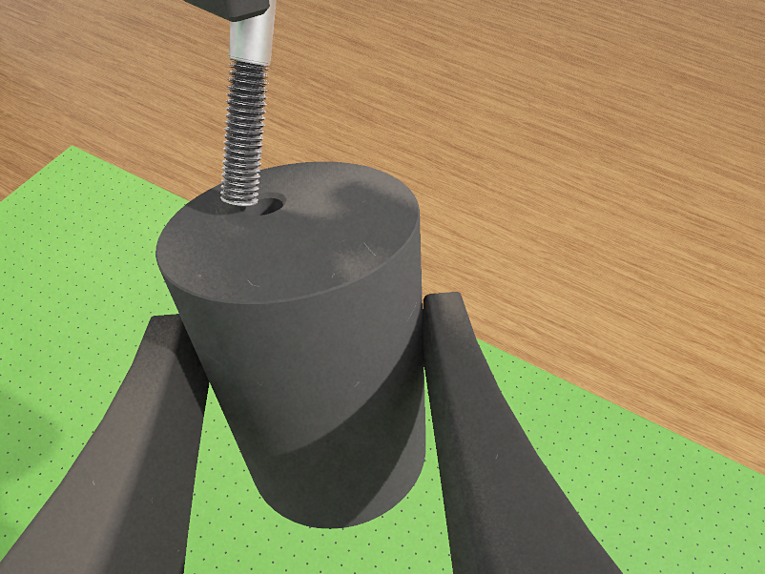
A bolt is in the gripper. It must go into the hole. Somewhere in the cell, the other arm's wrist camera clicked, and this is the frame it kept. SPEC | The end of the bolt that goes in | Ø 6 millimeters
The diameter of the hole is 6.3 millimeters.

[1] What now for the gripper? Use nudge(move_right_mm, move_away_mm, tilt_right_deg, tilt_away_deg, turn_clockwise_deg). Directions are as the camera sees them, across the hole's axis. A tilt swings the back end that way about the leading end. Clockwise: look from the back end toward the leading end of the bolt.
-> nudge(3.6, 0.7, -20, -10, 0)
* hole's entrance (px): [263, 203]
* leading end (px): [239, 201]
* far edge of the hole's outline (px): [260, 195]
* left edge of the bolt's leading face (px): [220, 199]
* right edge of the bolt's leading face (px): [257, 203]
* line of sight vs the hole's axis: 63 degrees
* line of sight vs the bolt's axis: 75 degrees
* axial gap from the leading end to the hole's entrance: 2 mm
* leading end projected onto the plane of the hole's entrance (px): [241, 210]
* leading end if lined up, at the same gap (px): [260, 194]
